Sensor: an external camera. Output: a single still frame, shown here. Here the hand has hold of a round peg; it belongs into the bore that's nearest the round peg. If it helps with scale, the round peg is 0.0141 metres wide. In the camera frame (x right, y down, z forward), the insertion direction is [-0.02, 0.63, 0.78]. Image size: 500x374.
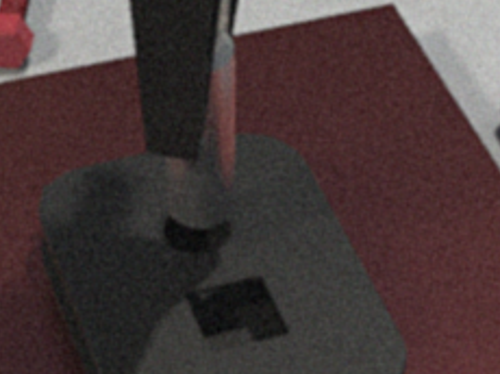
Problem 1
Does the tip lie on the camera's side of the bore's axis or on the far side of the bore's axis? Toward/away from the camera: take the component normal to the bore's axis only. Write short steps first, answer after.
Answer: Tip at [201, 209], bore at [195, 227]
Gap along the axis ≈ 10.2 mm
Pushed straight in, it lands at [200, 244]
Its miss has a component of 17.1 px towards the camera
Scale that way ≈ 3.34 px/mm
Offset = 17.1 / 3.34 = 5.1 mm
Answer: camera's side

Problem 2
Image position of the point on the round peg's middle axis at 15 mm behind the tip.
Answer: [200, 158]

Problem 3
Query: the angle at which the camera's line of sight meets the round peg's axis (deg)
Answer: 43 degrees

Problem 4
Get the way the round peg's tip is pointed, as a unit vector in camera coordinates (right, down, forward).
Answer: [0.03, 0.59, 0.80]

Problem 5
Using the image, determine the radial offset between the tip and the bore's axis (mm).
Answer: 5.2 mm
